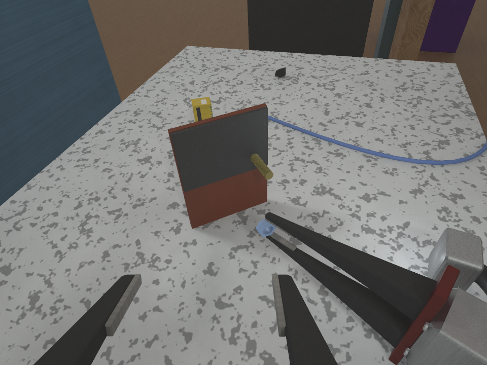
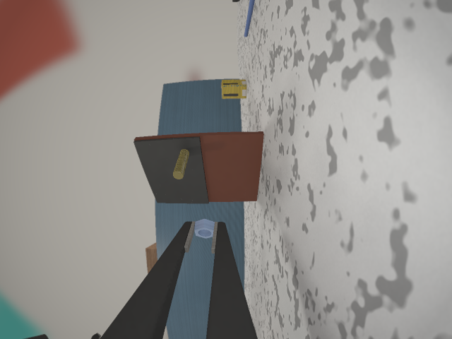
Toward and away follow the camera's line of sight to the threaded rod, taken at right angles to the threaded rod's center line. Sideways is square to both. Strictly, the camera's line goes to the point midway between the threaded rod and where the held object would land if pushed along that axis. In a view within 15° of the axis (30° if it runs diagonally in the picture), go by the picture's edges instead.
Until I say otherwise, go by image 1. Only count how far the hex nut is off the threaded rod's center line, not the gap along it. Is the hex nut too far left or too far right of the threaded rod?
left

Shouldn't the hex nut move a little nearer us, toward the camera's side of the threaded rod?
Yes

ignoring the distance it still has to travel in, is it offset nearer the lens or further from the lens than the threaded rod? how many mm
further from the lens, 10 mm

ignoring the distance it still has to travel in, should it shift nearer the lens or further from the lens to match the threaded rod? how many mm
nearer the lens, 10 mm
